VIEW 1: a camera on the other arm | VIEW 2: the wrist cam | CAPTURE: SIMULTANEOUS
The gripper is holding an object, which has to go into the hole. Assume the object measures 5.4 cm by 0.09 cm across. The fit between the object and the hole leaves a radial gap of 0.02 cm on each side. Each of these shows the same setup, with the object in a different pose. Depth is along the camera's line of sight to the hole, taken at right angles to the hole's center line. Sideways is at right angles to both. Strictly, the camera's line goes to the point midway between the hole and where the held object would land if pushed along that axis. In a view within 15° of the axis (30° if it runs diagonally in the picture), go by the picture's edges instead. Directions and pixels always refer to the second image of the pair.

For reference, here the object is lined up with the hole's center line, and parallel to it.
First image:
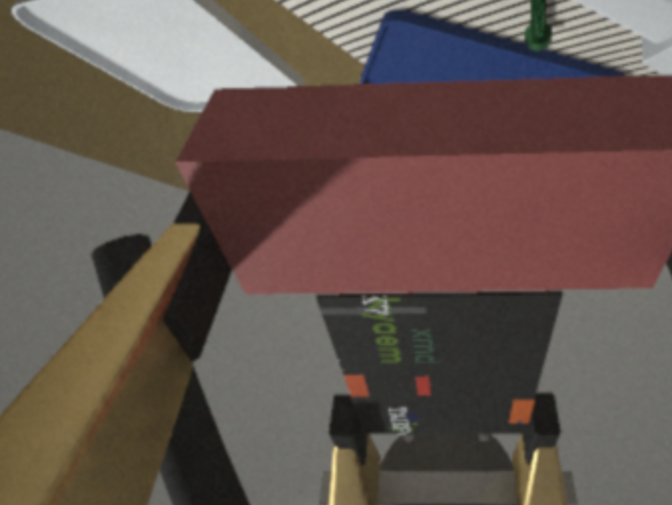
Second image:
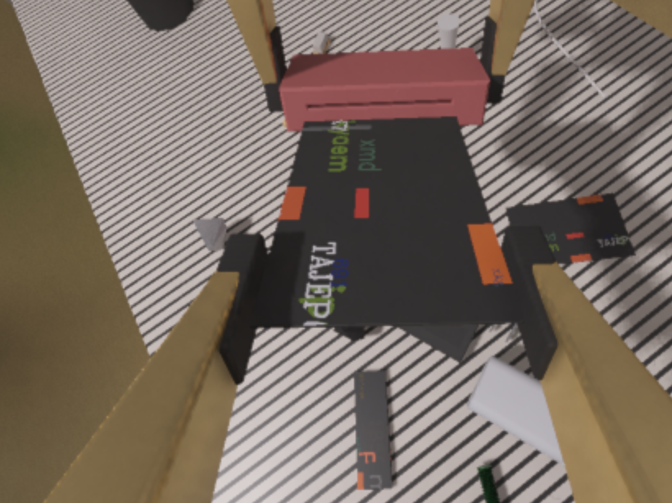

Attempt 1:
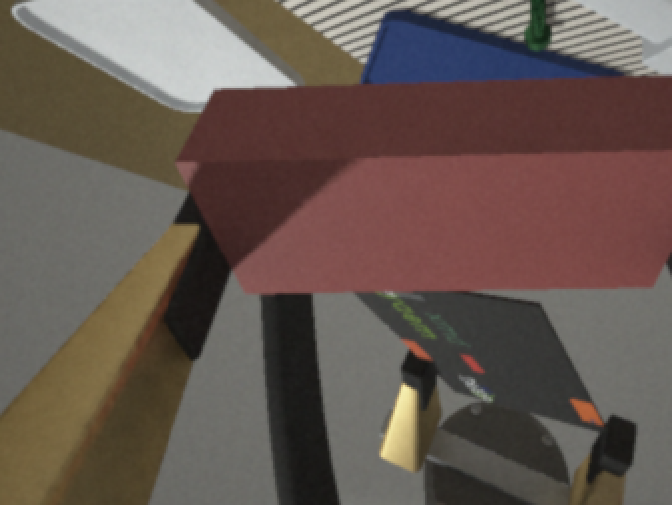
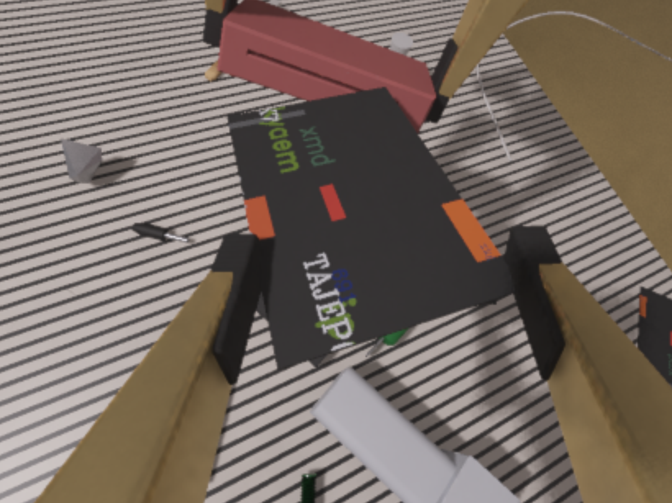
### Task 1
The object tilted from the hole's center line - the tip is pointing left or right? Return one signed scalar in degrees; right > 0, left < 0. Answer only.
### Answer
-21
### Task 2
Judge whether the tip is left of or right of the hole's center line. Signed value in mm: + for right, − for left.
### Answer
-3.4
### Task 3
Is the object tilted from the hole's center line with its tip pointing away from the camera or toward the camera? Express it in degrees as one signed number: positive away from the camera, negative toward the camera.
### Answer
-3
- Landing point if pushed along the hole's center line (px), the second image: (313, 85)

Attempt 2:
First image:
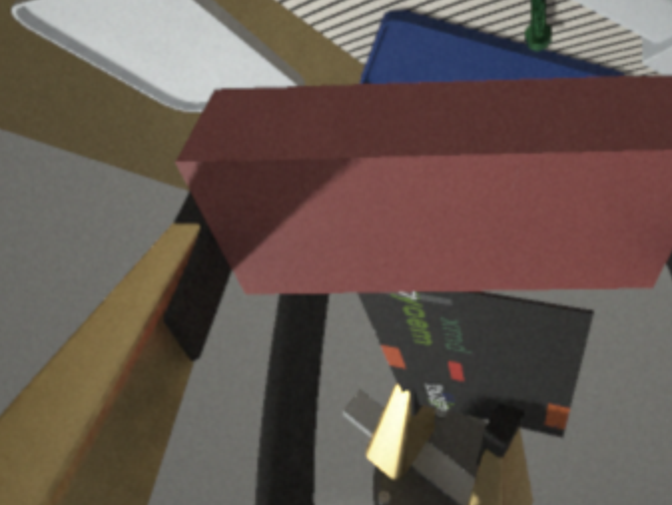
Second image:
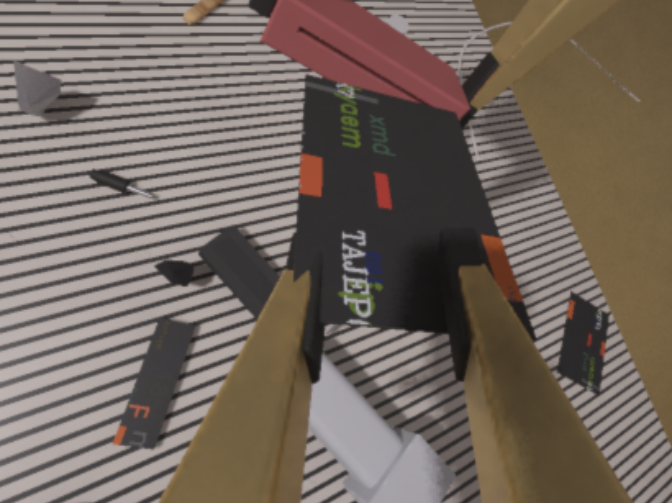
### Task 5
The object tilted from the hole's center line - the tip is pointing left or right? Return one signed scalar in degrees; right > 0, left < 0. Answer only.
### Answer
-2
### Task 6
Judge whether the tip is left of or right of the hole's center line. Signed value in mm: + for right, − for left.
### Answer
+4.2
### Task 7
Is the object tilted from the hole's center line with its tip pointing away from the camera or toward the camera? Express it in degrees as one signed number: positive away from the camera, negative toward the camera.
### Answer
-5
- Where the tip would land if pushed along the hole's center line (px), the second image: (382, 80)

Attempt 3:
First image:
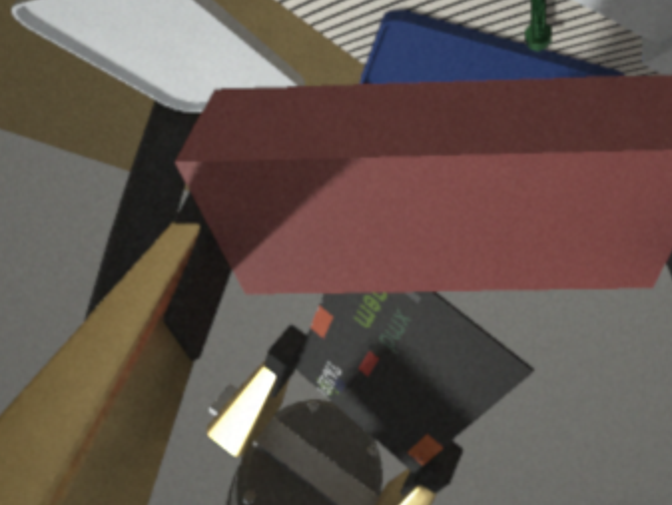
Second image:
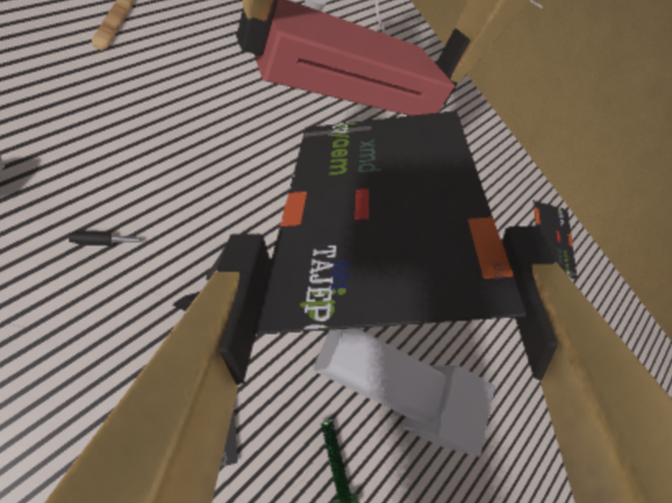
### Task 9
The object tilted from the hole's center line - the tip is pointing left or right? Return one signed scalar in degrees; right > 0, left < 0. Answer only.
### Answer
+13
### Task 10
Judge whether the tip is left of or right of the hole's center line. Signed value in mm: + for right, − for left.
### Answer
-3.6
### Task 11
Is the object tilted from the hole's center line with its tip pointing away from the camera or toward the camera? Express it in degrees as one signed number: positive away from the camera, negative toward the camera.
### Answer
+18
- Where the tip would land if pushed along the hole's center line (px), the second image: (361, 90)

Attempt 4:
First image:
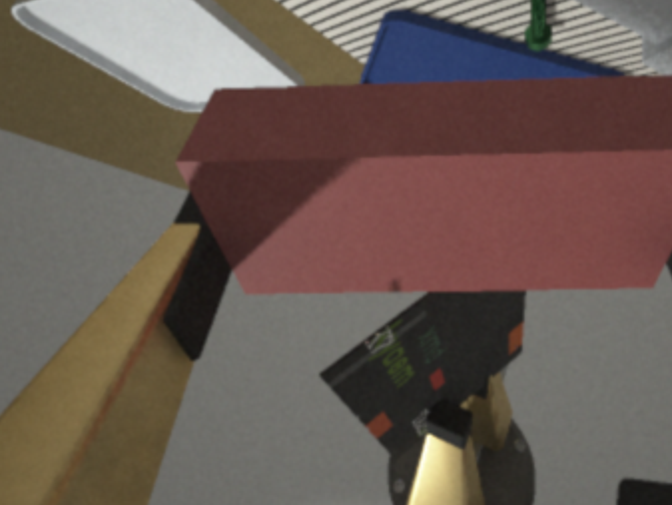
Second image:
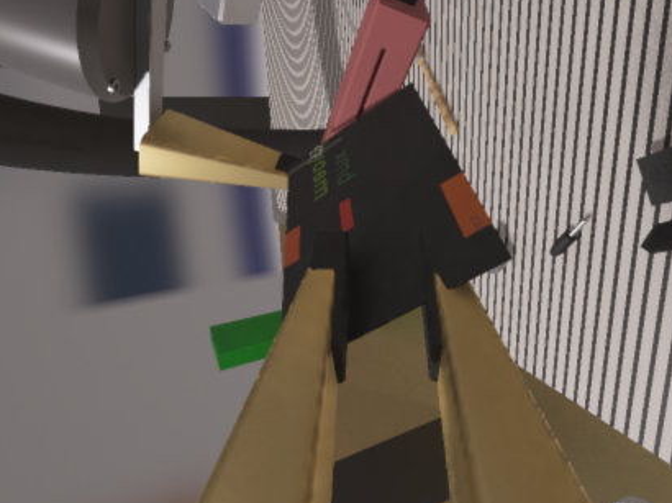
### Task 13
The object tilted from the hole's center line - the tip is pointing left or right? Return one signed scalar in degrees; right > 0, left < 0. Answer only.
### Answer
-8
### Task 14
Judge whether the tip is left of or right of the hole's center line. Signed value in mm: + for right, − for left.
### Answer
-3.4
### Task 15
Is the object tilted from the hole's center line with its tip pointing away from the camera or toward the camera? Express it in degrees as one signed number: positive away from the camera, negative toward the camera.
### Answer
+3
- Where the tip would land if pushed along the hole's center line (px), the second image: (348, 119)
